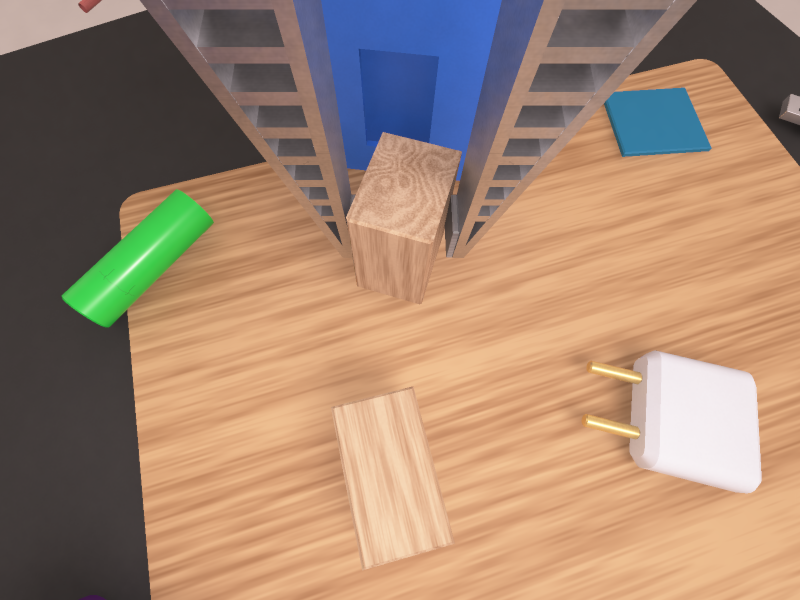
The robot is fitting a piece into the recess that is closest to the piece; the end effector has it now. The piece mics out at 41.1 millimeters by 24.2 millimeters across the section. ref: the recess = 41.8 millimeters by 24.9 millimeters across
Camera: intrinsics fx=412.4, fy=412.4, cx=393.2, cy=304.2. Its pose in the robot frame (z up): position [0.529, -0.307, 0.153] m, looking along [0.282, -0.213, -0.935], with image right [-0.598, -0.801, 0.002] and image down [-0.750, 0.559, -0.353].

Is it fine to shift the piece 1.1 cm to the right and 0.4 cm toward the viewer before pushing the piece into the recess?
No. That move goes the wrong way. Swing the piece's back end 10.0° to the right and 2.0° away from the viewer, pivoting on its leading end. Move the piece 1.1 cm to the left and 0.4 cm toward the viewer. Then push it straight in.
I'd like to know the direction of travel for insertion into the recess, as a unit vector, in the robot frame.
[0.72, -0.70, 0.00]
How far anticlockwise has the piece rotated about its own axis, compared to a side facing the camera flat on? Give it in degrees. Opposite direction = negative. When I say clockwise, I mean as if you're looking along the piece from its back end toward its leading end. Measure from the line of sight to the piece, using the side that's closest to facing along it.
9.3
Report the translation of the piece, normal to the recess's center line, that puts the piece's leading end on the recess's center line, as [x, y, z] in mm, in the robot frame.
[7.5, 7.7, 4.9]
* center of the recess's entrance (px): (397, 107)
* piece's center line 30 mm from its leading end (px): (391, 259)
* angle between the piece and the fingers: 85.3°
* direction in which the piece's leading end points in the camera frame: [0.30, -0.87, 0.38]
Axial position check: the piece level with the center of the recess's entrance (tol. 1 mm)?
no
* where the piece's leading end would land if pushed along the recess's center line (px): (426, 120)
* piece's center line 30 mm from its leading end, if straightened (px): (407, 264)
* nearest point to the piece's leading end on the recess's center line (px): (386, 173)
